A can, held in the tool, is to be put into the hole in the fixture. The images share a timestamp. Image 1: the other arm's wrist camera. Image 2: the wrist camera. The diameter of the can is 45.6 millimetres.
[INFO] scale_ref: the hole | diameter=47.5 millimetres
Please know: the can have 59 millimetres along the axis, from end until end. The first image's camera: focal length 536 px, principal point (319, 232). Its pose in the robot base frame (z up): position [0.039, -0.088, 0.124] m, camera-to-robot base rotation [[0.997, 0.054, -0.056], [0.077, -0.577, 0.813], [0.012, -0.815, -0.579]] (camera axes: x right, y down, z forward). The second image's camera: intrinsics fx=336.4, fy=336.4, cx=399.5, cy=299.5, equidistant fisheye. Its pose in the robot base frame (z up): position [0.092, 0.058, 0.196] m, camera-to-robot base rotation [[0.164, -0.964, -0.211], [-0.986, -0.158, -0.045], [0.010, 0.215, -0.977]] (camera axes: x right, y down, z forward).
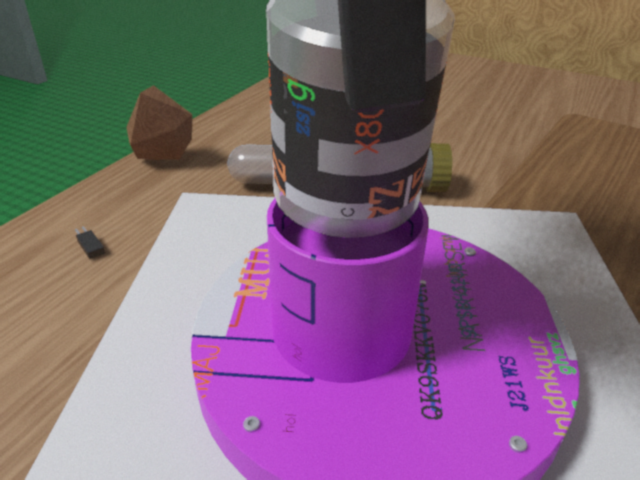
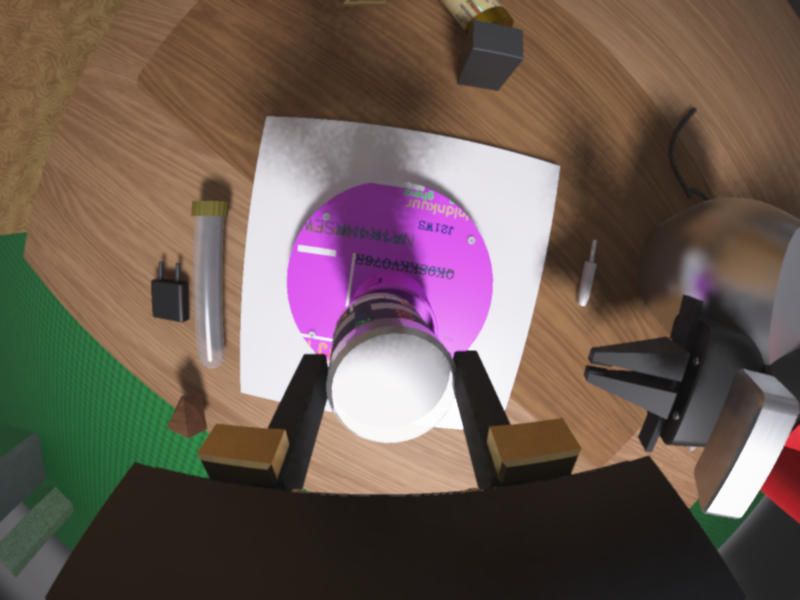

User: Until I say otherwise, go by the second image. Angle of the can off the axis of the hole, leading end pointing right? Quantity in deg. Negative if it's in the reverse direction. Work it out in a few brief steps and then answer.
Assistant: Leading end at (379, 336)
50 mm back along its center line: (391, 380)
If it were straight, that would be at (372, 381)
The difference has a component of 18.6 px right
At about 2.78 px/mm, that's 18.6 / 2.78 = 6.7 mm
Its back end leans asin(6.7 / 50) = 8° that way, so its leading end points left
Answer: -8
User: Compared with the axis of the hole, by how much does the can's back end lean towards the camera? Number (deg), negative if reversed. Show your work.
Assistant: If it were straight, the can would be seen about 19° from end-on
It's seen about 19° from end-on
Its back end leans 19 - 19 = 0°
Answer: 0
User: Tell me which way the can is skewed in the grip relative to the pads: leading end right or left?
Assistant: Left
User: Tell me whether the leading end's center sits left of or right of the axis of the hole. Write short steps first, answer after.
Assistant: Leading end at (379, 336), hole at (388, 333)
Gap along the axis ≈ 4.8 mm
Pushed straight in, it lands at (379, 333)
Its miss has a component of 9.1 px left
Scale that way ≈ 1.95 px/mm
Offset = 9.1 / 1.95 = 4.7 mm
Answer: Left
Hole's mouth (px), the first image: (347, 213)
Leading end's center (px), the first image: (346, 192)
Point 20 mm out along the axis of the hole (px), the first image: (350, 156)
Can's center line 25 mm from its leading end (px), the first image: (351, 123)
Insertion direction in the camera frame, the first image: [-0.01, 0.82, 0.58]
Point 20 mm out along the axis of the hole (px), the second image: (387, 347)
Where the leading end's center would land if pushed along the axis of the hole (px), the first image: (345, 205)
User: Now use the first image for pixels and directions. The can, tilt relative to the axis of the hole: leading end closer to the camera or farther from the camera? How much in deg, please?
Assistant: Farther, 8 degrees
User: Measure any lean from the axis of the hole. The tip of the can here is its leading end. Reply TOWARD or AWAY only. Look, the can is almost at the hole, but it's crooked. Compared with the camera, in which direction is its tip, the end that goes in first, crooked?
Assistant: AWAY
